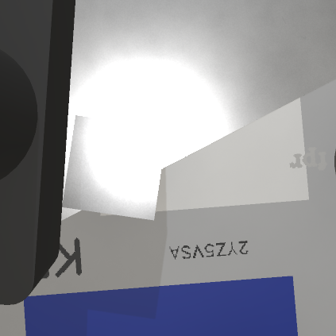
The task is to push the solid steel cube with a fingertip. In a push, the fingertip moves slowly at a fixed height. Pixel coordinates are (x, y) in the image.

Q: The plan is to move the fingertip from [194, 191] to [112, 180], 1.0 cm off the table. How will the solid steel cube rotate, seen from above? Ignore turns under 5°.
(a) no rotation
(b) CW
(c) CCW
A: b
